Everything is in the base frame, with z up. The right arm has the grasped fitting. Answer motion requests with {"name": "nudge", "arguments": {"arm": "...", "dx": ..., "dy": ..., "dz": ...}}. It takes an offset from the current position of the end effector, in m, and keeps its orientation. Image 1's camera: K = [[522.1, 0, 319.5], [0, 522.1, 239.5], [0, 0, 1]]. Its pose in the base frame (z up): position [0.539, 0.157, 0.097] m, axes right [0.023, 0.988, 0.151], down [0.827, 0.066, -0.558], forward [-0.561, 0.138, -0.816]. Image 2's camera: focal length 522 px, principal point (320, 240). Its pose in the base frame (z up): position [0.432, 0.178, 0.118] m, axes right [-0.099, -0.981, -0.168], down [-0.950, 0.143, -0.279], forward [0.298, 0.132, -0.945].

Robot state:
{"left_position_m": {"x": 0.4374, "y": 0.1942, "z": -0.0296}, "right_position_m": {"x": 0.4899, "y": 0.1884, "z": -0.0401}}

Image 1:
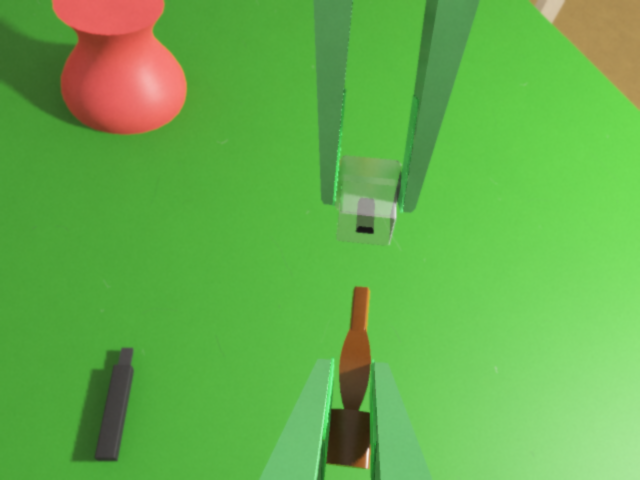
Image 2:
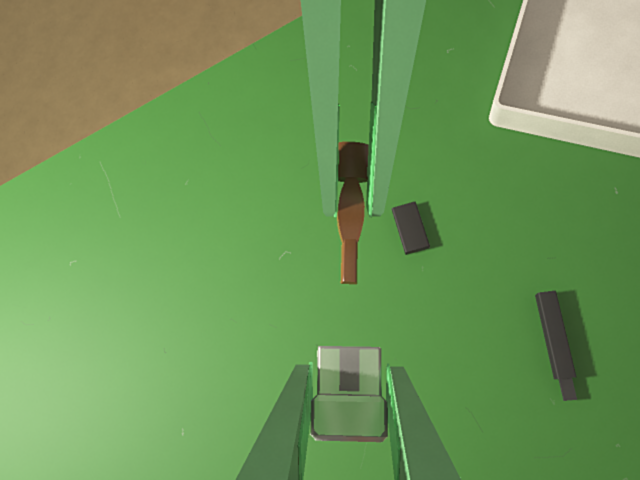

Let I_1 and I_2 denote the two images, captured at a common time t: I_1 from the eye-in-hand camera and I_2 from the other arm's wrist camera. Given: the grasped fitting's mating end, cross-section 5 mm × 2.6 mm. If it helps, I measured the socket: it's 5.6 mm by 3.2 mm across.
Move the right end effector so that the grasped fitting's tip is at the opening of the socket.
{"name": "nudge", "arguments": {"arm": "right", "dx": -0.0191, "dy": 0.0018, "dz": 0.0027}}
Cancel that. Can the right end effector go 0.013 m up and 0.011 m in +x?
{"name": "nudge", "arguments": {"arm": "right", "dx": 0.0110, "dy": 0.0000, "dz": 0.0130}}
